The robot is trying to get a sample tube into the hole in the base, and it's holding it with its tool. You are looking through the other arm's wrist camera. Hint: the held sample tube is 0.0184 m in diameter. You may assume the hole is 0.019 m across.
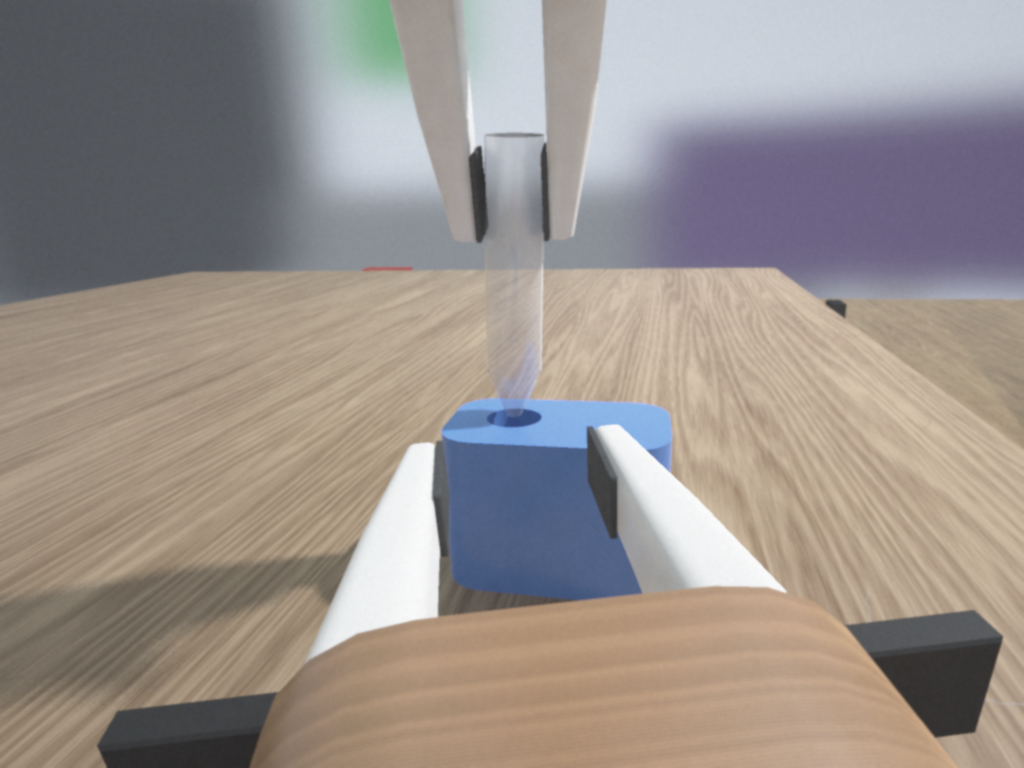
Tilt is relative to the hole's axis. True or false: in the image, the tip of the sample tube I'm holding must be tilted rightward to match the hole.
True
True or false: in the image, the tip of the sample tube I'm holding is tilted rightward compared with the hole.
False
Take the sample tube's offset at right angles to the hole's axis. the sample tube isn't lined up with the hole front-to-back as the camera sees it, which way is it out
back, away from the camera
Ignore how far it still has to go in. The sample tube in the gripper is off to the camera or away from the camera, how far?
Away from the camera, 2.3 mm.
